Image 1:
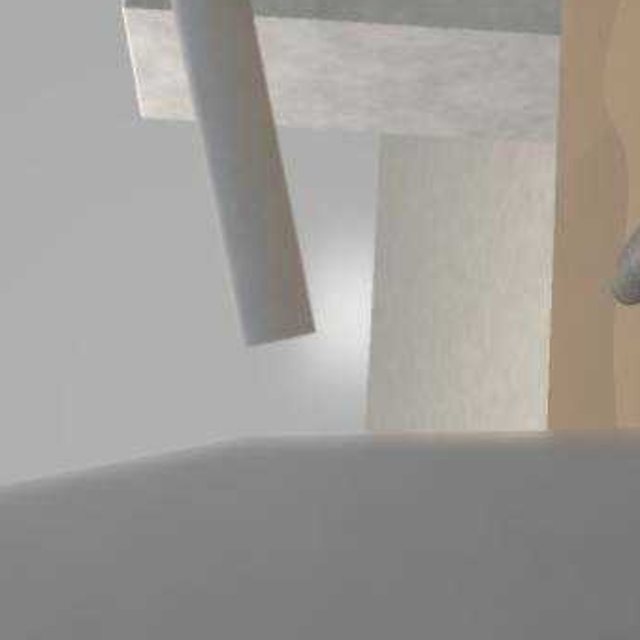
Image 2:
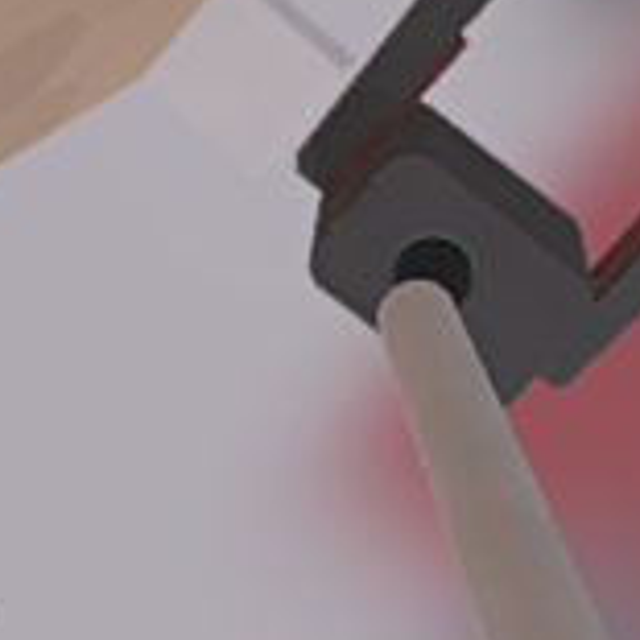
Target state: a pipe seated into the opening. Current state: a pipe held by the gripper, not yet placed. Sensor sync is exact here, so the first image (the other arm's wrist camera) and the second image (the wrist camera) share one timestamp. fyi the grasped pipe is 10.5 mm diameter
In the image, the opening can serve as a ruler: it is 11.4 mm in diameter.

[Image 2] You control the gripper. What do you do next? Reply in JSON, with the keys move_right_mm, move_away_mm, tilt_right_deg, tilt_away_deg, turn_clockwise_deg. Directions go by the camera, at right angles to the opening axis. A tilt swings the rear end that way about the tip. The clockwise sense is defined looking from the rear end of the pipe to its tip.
{"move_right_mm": 2.2, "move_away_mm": 2.9, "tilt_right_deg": -9, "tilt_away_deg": 3, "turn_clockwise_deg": 0}
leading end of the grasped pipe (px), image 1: (278, 340)
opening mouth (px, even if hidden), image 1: (271, 494)
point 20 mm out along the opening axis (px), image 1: (253, 350)
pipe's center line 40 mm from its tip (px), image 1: (220, 49)
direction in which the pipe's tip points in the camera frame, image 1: [0.20, 0.98, 0.07]
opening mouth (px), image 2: (433, 275)
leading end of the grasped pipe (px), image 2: (416, 318)
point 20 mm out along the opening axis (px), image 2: (433, 335)
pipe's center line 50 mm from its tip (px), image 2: (487, 496)
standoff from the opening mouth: 20.9 mm
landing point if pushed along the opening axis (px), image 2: (417, 256)
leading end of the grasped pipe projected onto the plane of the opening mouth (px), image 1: (297, 491)
